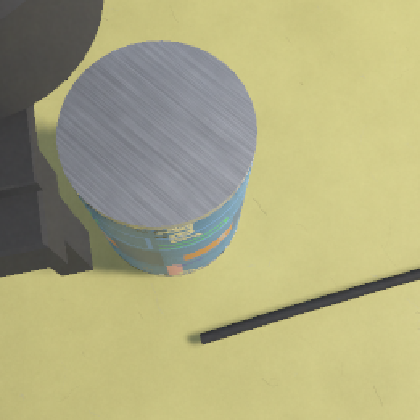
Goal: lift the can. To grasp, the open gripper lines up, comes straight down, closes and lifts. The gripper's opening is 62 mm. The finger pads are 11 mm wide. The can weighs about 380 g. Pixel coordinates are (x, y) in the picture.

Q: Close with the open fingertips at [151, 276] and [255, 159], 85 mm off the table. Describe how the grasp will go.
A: A finger hits the can on the way in.
